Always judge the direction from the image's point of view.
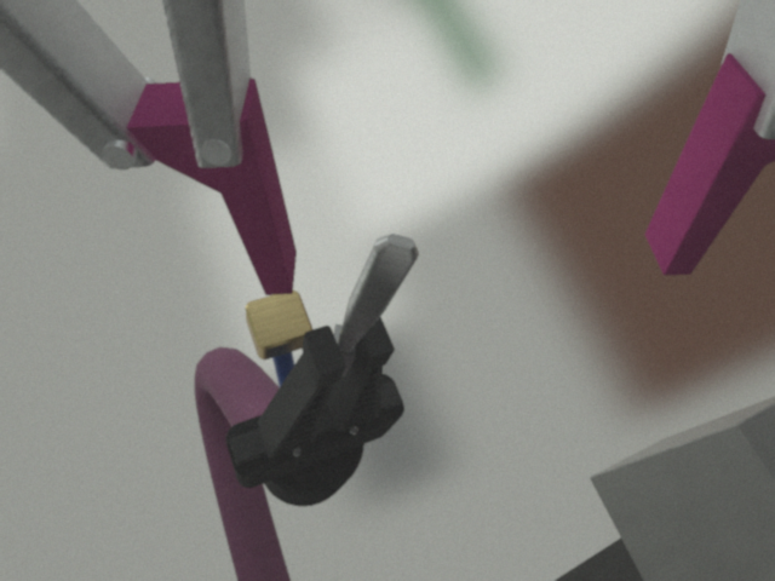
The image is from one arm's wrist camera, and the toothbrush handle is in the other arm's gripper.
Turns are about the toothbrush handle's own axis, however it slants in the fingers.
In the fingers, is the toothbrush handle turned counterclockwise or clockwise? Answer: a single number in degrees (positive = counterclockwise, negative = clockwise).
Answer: -30

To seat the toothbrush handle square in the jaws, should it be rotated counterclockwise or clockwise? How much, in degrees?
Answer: counterclockwise, 30°
